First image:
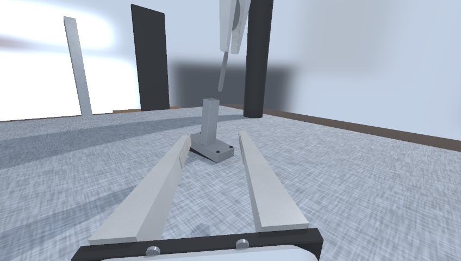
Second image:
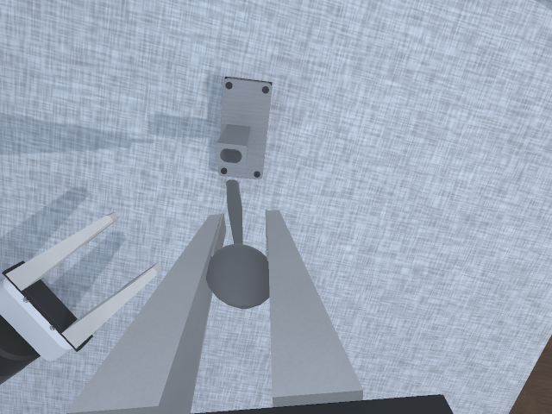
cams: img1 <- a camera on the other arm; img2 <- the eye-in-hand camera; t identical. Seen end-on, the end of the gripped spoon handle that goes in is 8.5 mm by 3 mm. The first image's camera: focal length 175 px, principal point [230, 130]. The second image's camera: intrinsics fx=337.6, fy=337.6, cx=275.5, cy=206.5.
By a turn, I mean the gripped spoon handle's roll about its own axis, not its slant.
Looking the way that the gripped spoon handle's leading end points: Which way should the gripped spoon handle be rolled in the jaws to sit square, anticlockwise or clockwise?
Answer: anticlockwise
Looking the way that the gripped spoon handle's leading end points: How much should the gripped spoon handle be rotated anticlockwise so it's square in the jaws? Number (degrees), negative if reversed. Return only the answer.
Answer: 11.1
